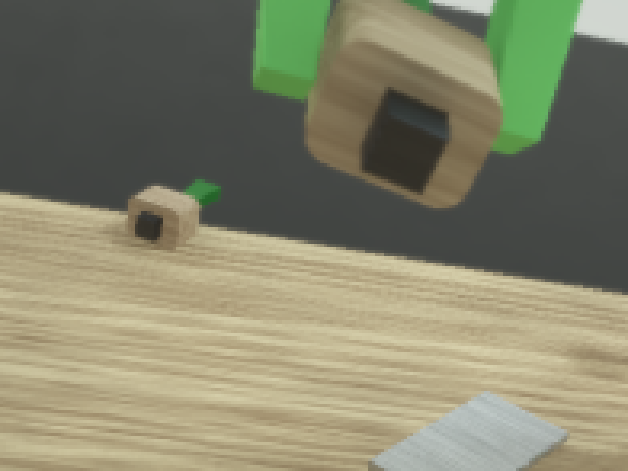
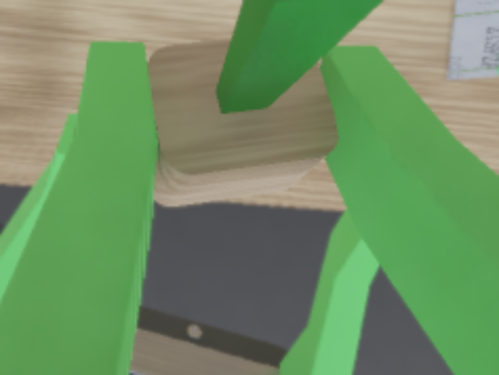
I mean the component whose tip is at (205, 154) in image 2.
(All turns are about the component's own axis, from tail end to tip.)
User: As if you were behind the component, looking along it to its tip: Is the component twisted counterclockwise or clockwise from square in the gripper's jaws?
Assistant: Counterclockwise

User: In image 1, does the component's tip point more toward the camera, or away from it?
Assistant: Toward

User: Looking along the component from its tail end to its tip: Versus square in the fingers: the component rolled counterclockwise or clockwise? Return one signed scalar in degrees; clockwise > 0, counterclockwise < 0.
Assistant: -8
